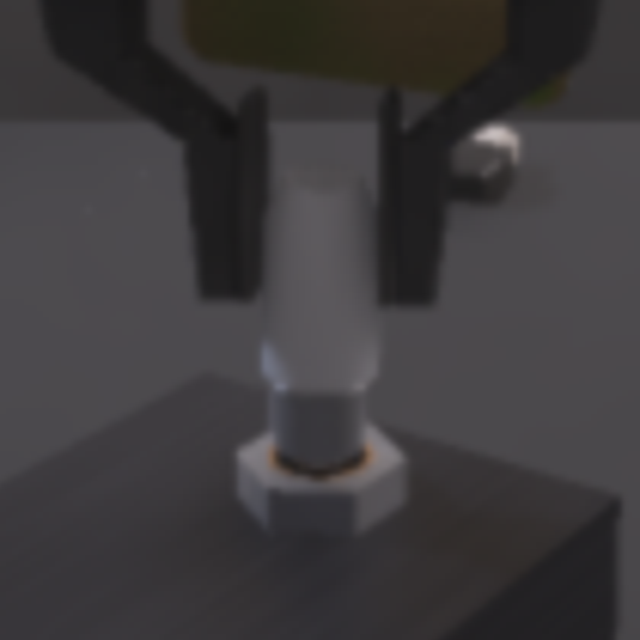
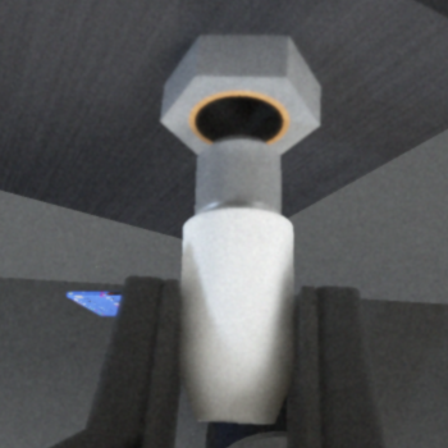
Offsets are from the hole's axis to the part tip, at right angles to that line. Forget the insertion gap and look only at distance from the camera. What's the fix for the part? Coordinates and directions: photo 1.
Move it away from the camera.
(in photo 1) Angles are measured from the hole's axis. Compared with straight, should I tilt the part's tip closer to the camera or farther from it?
Closer to the camera.
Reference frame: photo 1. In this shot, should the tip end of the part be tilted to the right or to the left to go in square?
It should be tilted to the right.
